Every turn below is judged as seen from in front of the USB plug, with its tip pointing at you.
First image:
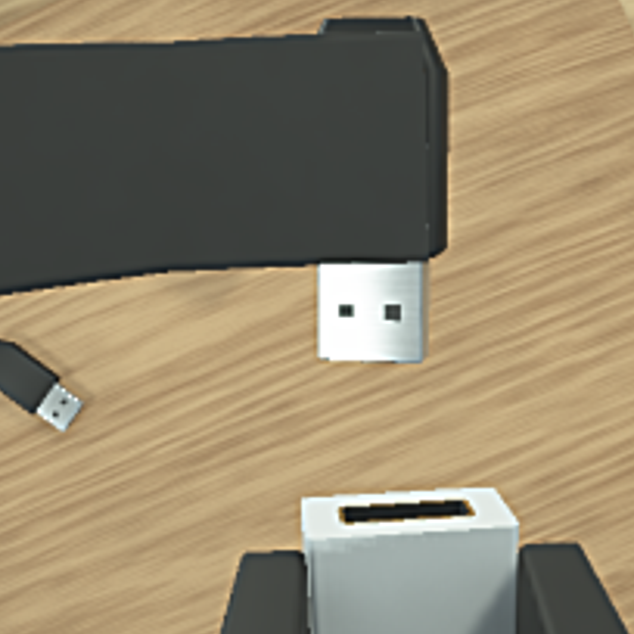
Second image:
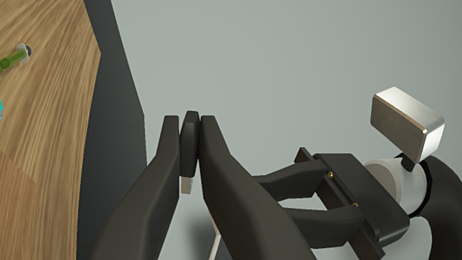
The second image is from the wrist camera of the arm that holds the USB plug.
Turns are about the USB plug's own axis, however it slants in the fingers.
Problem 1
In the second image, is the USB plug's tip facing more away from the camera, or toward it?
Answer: away
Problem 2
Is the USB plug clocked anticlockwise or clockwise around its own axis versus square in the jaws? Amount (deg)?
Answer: 11° anticlockwise
